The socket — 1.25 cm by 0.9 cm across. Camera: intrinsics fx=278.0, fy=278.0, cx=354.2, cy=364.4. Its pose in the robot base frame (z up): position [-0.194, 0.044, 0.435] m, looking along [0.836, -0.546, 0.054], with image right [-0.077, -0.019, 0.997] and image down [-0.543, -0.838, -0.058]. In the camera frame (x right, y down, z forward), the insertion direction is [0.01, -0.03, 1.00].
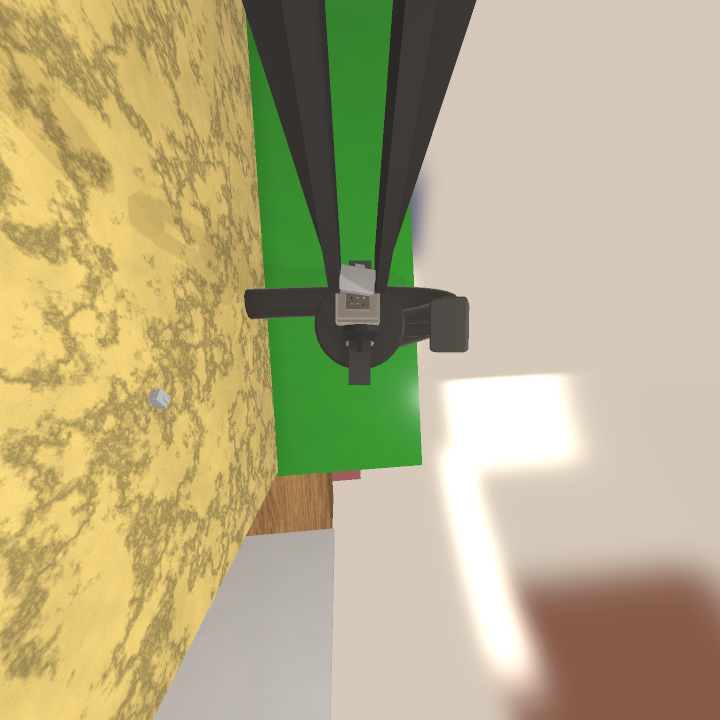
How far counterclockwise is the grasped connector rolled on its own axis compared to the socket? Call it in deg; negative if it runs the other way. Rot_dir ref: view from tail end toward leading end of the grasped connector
-9
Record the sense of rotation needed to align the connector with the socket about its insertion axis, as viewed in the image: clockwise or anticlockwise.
anticlockwise
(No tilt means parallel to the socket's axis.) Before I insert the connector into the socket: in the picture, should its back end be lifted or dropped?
Lifted
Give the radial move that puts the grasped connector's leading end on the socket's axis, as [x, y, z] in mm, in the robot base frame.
[-1.6, -2.7, -0.1]
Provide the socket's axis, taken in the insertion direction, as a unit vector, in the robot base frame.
[0.85, -0.52, 0.07]
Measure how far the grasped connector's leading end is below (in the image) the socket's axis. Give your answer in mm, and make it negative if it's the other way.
-3
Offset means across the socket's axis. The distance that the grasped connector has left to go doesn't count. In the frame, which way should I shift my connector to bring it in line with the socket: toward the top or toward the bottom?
bottom
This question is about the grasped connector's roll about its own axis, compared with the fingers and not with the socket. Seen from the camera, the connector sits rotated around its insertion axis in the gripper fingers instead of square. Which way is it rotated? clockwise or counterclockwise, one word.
clockwise
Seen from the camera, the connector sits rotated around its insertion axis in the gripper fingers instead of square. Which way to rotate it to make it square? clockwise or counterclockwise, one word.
counterclockwise
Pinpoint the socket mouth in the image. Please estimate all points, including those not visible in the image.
(357, 300)
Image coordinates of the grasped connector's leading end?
(357, 284)
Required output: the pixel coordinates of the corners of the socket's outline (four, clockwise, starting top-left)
(345, 291), (370, 291), (370, 309), (345, 309)
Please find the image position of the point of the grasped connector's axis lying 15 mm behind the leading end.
(357, 279)
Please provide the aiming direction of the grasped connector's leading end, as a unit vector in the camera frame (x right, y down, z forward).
[0.01, -0.18, 0.98]
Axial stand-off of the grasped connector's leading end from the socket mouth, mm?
Hard to tell from nearly end-on: probably 13 to 28 mm. A look from the side would settle it.
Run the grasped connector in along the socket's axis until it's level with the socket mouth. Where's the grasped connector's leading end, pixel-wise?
(357, 293)
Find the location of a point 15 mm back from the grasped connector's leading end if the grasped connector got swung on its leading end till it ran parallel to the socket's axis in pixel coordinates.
(357, 274)
